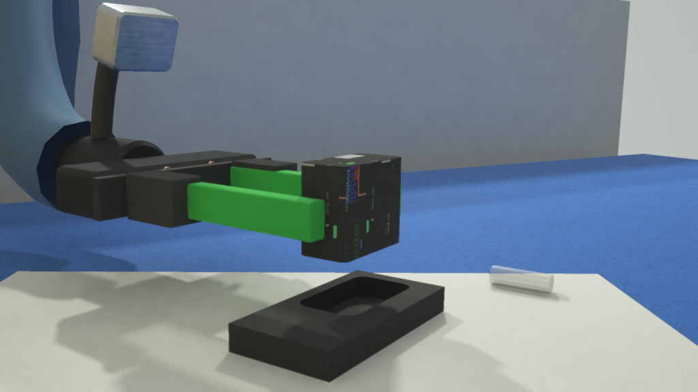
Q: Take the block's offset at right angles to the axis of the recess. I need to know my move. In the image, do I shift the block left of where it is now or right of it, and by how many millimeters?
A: Right of it, 3 mm

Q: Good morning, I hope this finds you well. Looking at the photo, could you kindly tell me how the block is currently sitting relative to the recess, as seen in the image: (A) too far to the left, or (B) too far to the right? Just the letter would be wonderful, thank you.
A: A

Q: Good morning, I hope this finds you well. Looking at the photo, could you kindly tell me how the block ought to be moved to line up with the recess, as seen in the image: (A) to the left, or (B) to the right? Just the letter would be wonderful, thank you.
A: B
